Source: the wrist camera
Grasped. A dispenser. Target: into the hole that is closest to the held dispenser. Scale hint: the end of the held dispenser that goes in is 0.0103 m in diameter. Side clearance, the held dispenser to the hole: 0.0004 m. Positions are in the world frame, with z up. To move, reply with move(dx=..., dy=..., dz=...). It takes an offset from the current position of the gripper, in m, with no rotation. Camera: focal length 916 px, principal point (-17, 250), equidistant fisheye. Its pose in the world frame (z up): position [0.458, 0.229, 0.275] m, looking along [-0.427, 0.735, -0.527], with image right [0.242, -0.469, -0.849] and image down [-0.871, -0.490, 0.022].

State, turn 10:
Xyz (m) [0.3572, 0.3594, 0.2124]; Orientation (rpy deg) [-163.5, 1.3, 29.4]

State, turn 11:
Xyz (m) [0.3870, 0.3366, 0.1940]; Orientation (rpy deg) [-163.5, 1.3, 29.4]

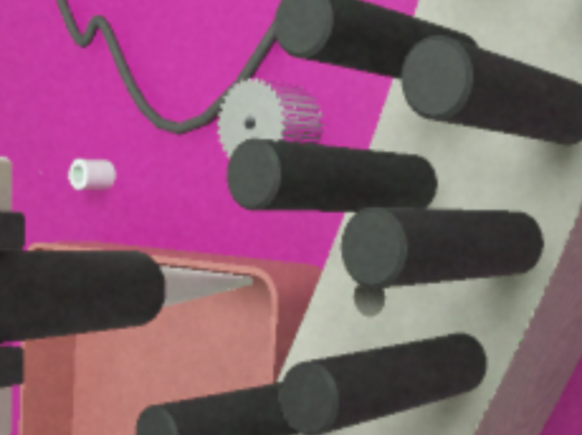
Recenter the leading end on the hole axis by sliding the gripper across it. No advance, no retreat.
move(dx=-0.0003, dy=-0.0119, dz=0.0000)
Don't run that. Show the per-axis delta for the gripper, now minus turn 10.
[0.0298, -0.0228, -0.0184]
